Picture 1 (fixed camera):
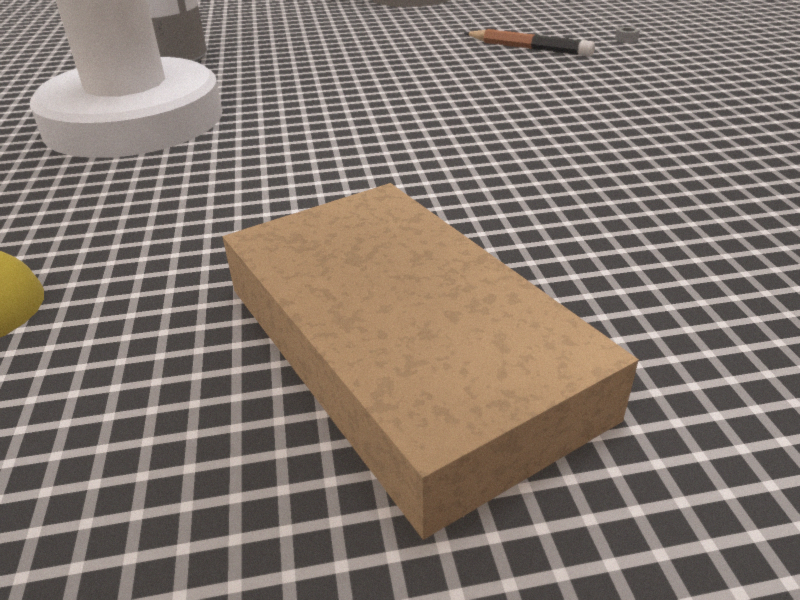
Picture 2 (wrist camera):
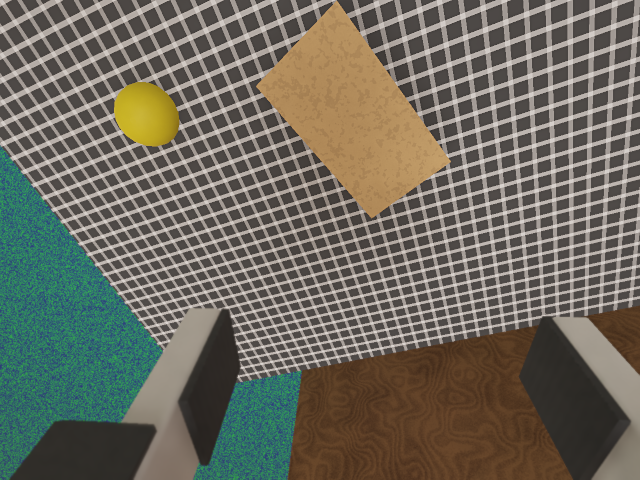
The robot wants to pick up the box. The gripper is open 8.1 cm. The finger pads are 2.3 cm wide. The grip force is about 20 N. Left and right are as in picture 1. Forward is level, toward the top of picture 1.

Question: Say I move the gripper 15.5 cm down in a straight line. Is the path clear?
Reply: No
